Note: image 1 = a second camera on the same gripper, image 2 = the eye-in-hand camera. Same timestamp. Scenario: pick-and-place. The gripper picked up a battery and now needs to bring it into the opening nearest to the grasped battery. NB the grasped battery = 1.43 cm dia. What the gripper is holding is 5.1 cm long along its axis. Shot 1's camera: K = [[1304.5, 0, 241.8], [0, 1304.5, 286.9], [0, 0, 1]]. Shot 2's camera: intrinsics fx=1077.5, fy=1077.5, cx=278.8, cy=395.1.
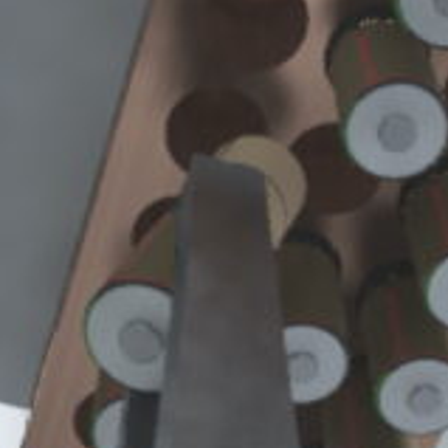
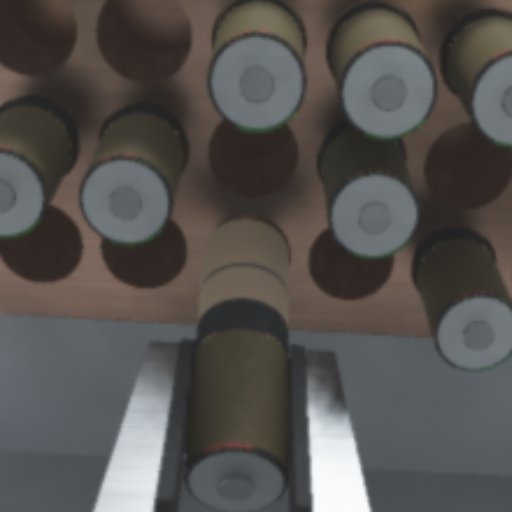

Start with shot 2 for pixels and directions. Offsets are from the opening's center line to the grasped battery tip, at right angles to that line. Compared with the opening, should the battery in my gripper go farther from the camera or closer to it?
It should go farther from the camera.
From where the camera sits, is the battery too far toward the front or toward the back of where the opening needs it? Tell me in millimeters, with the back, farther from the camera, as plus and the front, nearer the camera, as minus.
-6.2 mm
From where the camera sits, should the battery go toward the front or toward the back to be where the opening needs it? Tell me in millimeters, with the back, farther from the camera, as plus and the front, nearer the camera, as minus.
+6.2 mm
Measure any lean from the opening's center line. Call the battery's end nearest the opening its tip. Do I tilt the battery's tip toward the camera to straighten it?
No.
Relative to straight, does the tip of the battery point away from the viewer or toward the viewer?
toward
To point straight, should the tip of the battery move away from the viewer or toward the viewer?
away
